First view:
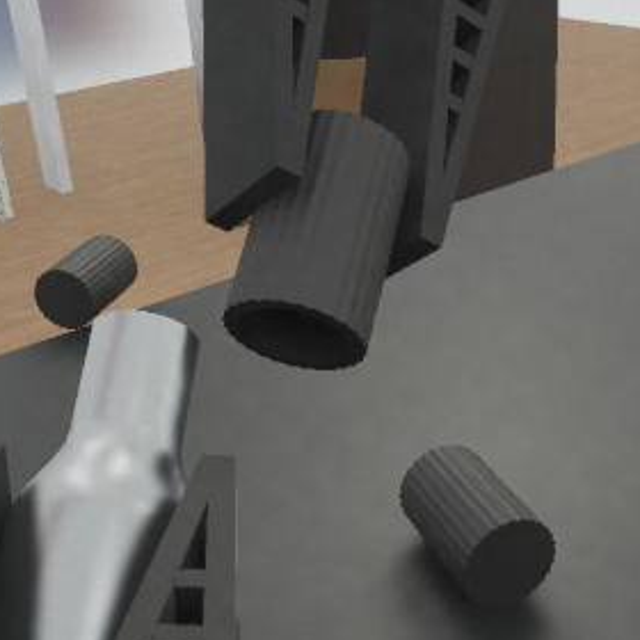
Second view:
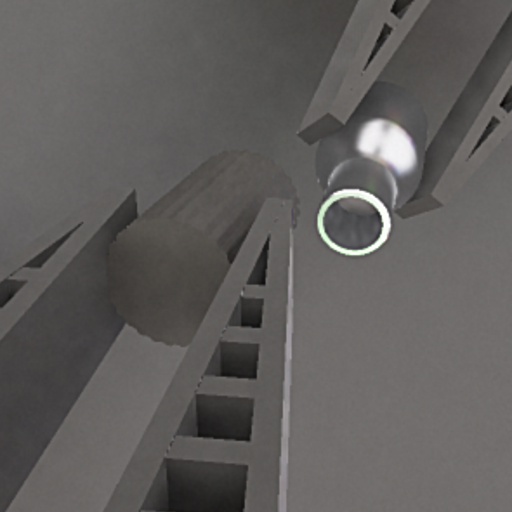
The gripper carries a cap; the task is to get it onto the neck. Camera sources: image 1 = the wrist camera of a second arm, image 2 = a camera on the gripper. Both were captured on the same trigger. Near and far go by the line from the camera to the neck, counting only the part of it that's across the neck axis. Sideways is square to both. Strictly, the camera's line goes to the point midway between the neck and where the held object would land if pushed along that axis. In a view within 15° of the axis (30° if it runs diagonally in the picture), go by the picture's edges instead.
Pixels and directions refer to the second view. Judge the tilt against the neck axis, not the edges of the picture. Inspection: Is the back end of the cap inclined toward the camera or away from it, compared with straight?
The back end is inclined 2.2° toward the camera.
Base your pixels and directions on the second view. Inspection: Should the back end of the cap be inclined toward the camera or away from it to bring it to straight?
The back end should be inclined 2.2° away from the camera.
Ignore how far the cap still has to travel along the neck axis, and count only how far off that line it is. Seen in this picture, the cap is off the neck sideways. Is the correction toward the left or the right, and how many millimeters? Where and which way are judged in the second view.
Toward the right, 17 mm
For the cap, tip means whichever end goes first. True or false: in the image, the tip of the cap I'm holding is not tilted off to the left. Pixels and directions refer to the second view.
True
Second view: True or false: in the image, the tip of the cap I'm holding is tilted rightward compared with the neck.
True
